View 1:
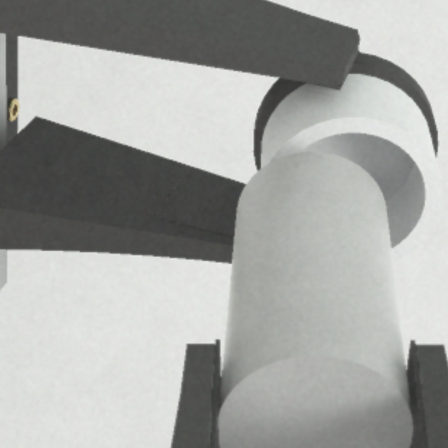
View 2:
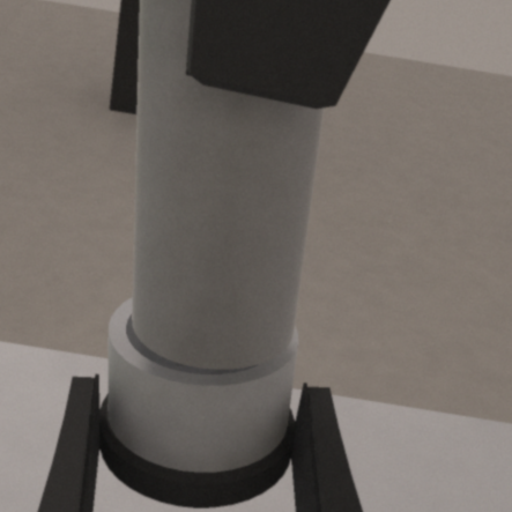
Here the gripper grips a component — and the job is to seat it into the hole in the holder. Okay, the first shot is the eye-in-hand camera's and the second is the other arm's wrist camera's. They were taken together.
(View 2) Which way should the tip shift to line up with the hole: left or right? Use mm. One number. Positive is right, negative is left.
-1.4

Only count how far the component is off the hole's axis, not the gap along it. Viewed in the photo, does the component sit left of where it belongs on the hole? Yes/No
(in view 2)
No

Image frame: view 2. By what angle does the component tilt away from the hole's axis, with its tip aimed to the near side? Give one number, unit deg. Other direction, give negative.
-1

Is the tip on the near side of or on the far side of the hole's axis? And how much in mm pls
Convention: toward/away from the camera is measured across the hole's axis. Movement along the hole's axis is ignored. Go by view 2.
near side, 6.8 mm
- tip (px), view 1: [311, 217]
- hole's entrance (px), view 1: [351, 198]
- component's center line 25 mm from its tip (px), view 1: [313, 306]
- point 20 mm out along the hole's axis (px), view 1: [358, 264]
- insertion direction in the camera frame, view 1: [-0.01, -0.54, 0.84]
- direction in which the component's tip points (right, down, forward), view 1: [0.00, -0.54, 0.84]
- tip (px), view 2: [212, 322]
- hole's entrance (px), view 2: [203, 329]
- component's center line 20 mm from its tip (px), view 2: [222, 205]
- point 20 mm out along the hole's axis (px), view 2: [211, 220]
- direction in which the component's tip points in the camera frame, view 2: [-0.05, 0.86, 0.51]
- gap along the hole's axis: 5.8 mm
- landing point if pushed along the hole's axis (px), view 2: [210, 353]
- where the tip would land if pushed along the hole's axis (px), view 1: [310, 199]
